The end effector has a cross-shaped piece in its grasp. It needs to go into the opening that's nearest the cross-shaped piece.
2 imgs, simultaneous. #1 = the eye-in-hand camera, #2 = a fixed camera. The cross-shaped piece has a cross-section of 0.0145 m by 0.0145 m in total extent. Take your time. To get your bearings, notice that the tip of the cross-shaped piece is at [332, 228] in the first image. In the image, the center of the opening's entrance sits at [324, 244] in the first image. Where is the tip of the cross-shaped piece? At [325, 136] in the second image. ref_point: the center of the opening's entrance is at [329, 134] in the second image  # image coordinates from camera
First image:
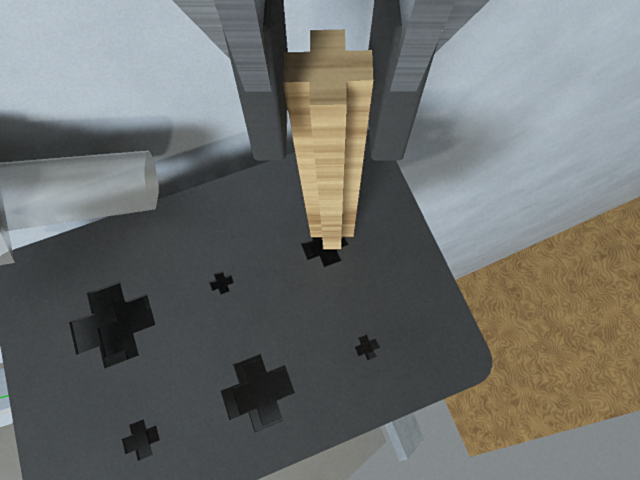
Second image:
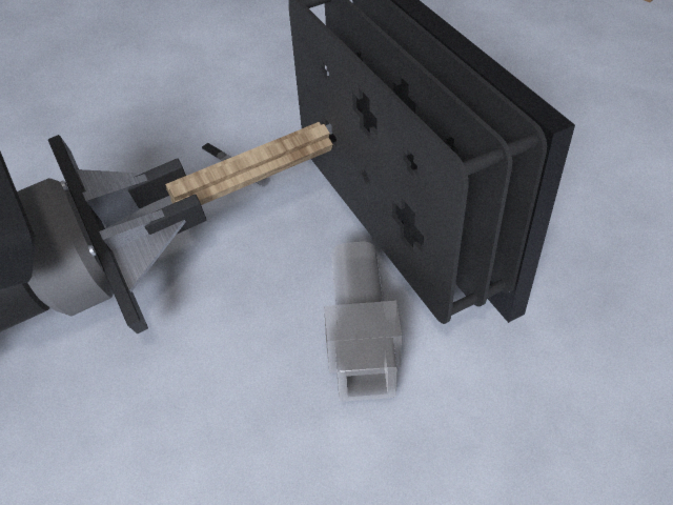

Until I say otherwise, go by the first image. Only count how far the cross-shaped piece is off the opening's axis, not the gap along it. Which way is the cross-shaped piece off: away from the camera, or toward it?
away
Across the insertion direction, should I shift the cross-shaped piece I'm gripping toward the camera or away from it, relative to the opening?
I should shift it toward the camera.
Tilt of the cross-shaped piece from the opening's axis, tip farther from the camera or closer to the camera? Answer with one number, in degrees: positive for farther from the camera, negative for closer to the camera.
+1
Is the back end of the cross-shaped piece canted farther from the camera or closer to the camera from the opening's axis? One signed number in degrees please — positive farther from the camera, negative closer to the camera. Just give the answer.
-1
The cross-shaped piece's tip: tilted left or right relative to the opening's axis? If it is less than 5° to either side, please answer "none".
none
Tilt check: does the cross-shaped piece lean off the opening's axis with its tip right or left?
right
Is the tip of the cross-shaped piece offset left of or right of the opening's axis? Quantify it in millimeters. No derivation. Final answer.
2.1 mm right
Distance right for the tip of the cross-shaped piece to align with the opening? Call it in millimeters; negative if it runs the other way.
-2.1
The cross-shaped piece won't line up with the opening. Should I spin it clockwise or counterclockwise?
Spin it 21° counterclockwise.
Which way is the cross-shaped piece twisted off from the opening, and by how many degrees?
Clockwise, 21°
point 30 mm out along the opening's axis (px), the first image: [326, 212]
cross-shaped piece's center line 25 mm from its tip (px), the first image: [331, 201]
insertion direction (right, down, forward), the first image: [-0.01, 0.30, 0.95]
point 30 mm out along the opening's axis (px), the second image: [275, 154]
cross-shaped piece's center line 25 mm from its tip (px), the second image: [281, 154]
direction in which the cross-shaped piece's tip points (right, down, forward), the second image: [0.86, -0.41, 0.30]
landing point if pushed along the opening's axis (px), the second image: [325, 135]
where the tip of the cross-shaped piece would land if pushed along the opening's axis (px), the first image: [332, 229]
